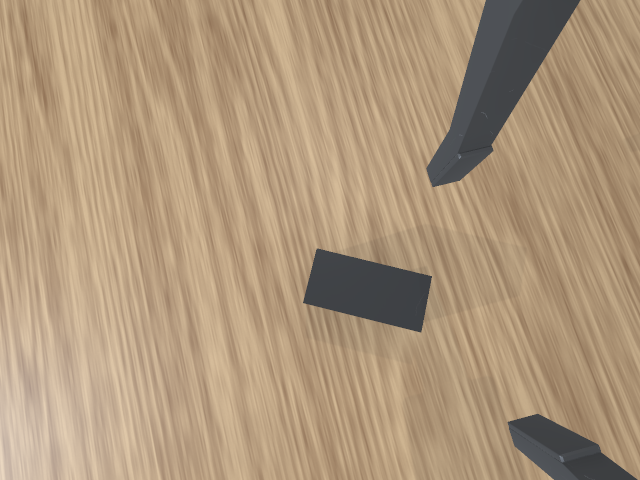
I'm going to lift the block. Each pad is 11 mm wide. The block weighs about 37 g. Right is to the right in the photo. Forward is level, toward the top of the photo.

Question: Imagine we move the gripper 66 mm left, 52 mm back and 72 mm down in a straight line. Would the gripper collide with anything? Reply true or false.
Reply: true
